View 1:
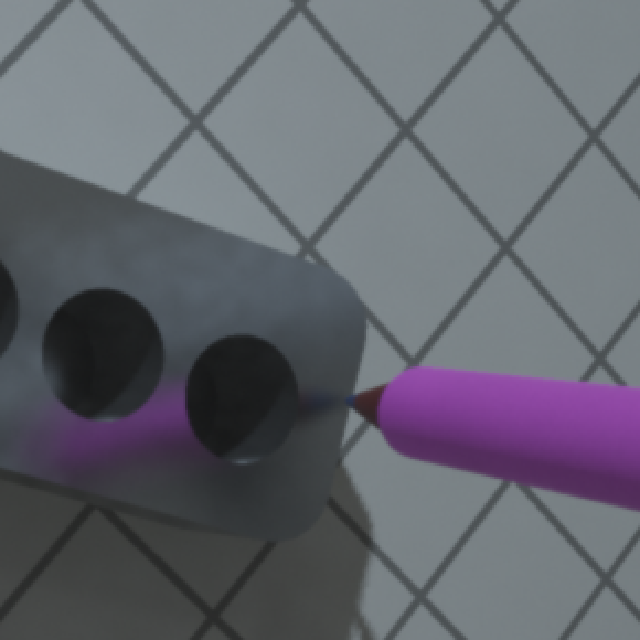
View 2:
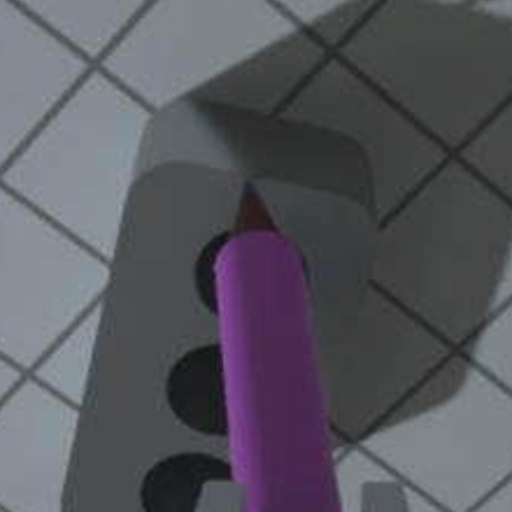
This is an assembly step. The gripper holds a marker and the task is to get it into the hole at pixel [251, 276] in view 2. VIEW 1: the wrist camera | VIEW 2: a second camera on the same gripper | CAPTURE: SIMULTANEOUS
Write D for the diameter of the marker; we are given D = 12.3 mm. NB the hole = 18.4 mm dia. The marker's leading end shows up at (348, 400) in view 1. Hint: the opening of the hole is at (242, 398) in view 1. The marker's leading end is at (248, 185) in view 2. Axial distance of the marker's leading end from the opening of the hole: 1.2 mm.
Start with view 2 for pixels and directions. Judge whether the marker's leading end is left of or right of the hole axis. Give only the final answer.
left
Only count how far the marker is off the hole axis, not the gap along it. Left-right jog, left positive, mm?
-1.5 mm
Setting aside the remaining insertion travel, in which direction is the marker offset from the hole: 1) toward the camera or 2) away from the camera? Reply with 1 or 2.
1
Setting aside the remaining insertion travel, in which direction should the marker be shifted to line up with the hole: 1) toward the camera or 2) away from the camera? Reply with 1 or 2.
2
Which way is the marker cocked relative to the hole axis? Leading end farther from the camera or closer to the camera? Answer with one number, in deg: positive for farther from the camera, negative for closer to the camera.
-7
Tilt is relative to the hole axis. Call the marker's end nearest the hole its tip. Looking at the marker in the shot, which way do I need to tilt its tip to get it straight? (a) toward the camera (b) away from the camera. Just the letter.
b
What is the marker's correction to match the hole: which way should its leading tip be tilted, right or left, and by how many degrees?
Right, 6 degrees
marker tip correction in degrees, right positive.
6
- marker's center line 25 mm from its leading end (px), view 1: (435, 415)
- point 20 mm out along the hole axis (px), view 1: (319, 395)
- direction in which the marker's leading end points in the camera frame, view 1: [-0.21, -0.11, 0.97]
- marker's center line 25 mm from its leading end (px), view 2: (260, 280)
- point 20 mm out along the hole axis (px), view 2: (246, 341)
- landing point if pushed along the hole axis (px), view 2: (248, 182)
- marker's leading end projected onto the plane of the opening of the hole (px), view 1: (344, 401)
